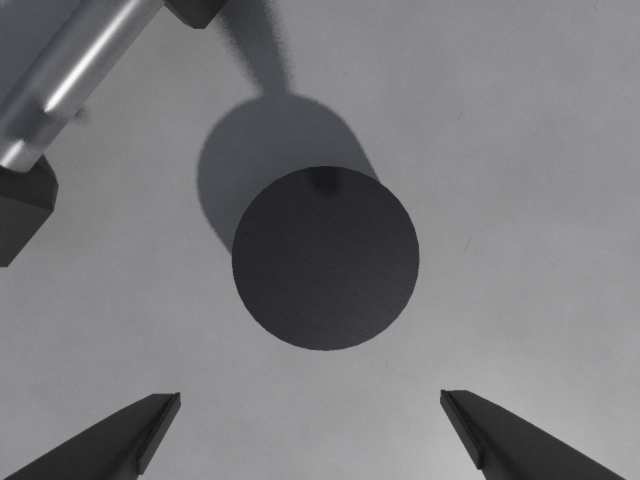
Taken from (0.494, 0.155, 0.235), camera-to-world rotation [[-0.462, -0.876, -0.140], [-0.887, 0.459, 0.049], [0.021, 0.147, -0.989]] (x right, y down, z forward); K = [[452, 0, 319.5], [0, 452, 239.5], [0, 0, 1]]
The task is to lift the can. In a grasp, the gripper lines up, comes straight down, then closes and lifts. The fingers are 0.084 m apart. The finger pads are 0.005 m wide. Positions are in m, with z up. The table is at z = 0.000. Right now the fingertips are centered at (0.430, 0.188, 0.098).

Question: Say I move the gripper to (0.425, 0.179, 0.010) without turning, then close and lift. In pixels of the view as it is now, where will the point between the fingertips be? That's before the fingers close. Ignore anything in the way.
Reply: (330, 314)

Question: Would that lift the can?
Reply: No

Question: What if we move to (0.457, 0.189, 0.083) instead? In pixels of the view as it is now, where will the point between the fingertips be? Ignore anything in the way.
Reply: (272, 313)

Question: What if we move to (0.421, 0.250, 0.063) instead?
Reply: (188, 439)

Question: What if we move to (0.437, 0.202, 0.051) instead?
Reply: (274, 342)

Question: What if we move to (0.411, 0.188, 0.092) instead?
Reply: (336, 433)
